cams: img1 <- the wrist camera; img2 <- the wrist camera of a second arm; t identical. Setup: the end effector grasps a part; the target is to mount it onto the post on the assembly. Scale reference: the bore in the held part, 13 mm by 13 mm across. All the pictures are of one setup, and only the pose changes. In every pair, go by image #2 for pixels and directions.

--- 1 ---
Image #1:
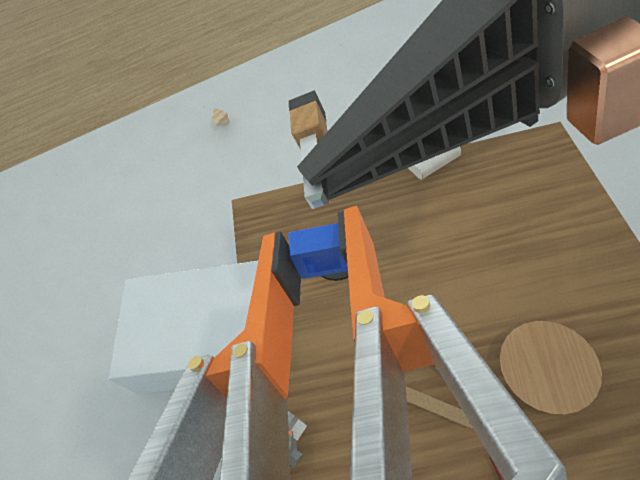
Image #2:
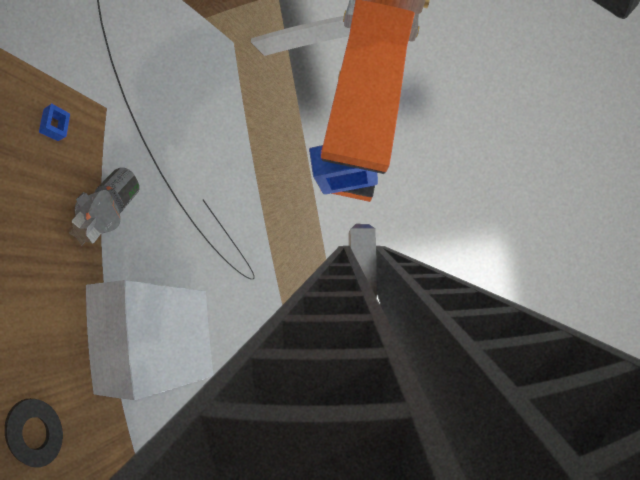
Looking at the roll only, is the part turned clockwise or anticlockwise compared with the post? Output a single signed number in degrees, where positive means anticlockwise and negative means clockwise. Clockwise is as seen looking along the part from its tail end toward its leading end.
-10
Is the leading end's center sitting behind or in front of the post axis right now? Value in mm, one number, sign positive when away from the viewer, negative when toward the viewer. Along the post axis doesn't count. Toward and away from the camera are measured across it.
1.6
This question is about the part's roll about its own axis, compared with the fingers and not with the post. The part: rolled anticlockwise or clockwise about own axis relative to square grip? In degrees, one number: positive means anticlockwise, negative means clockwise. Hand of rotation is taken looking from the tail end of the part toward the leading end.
-10
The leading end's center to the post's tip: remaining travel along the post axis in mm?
15.5 mm

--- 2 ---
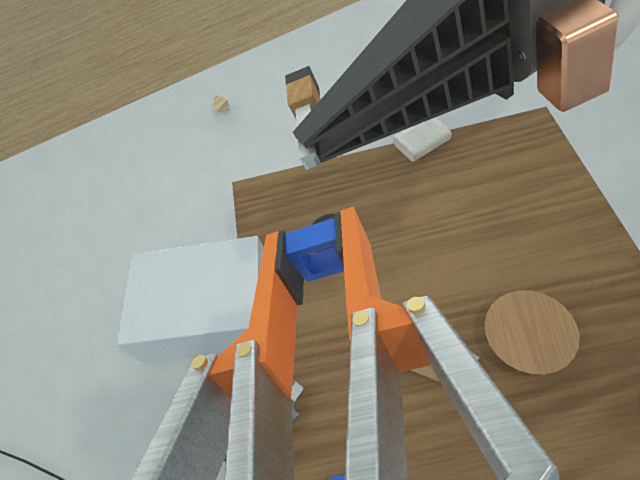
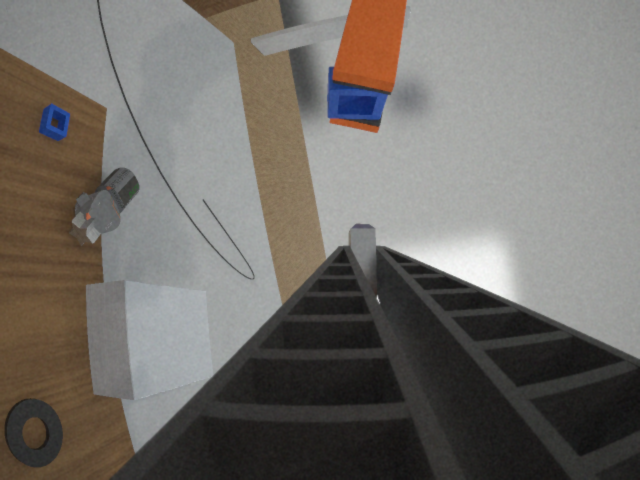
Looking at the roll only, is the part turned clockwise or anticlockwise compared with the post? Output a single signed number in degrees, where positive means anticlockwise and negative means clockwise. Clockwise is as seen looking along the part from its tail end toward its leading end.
0
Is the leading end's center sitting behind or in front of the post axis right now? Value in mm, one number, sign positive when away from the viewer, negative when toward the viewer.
0.0
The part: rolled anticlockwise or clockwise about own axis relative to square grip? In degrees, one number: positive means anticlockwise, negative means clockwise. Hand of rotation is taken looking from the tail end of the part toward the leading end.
0
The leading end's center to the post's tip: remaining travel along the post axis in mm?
43.6 mm
